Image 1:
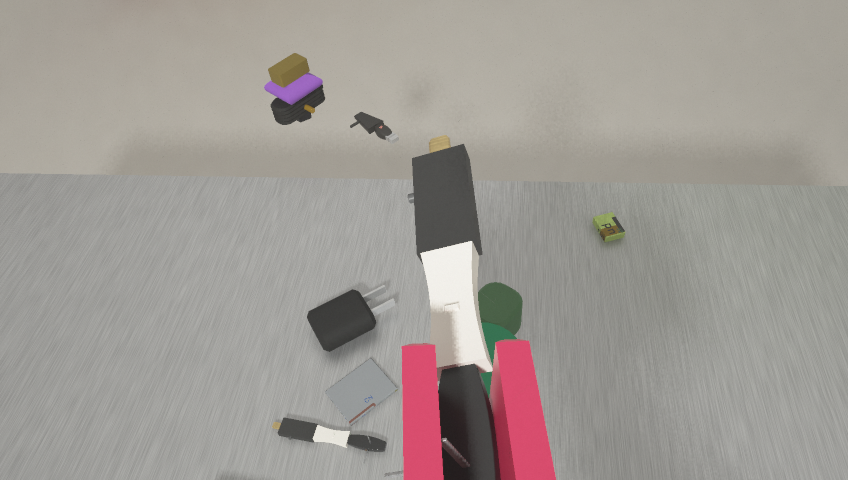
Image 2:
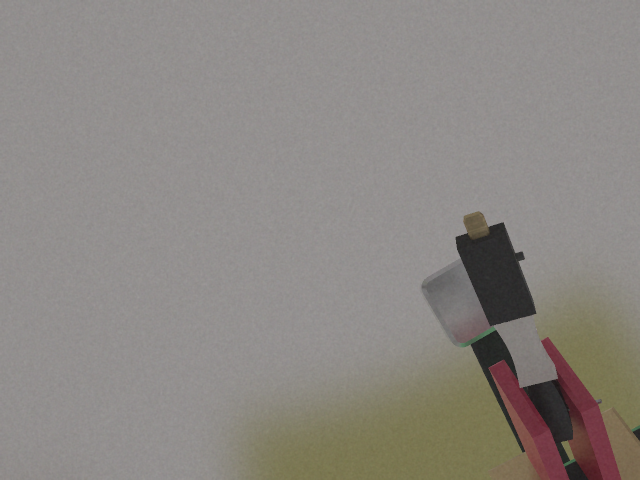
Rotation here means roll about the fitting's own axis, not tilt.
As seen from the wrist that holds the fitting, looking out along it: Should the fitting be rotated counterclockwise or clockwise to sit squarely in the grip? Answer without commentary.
Clockwise
